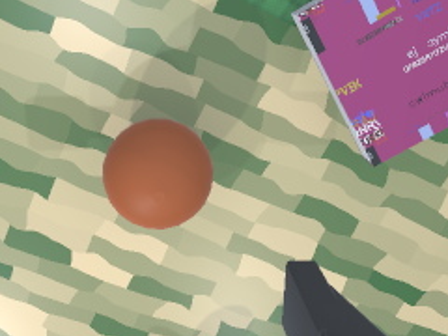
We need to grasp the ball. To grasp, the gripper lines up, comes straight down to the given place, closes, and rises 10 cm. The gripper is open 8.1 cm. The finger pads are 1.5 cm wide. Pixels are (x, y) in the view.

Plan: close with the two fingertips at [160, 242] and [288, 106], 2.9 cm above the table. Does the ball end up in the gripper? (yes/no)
no
